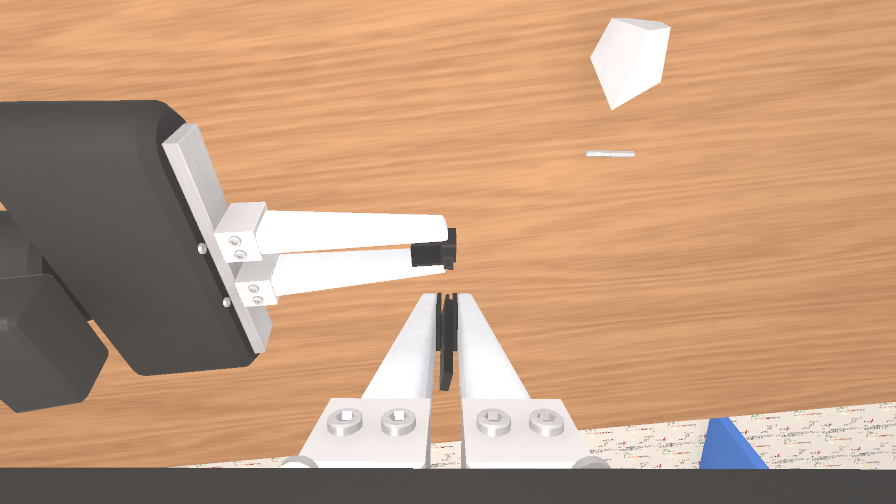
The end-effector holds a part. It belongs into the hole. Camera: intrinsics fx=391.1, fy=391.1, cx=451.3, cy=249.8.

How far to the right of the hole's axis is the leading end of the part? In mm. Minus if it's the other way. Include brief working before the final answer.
Tip at (446, 298), hole at (448, 263)
Gap along the axis ≈ 35.1 mm
Pushed straight in, it lands at (446, 247)
Its miss has a component of 1.6 px to the left
Scale that way ≈ 2.0 px/mm
Offset = 1.6 / 2.0 = 0.8 mm
=> -0.8
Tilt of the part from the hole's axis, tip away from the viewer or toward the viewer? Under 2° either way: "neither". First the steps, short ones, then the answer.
If it were straight, the part would be seen about 45° from end-on
It's seen about 44° from end-on
Its tail end leans 45 - 44 = 1° toward the viewer, so its tip points away from the viewer
=> neither
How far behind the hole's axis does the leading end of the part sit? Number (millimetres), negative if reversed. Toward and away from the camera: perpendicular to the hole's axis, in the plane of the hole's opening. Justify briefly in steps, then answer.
Tip at (446, 298), hole at (448, 263)
Gap along the axis ≈ 35.1 mm
Pushed straight in, it lands at (446, 247)
Its miss has a component of 15.6 px toward the viewer
Scale that way ≈ 1.56 px/mm
Offset = 15.6 / 1.56 = 10.0 mm
=> -10.0
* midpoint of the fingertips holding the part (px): (446, 312)
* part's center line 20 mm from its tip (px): (446, 335)
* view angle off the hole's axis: 40°
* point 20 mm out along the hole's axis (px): (448, 290)
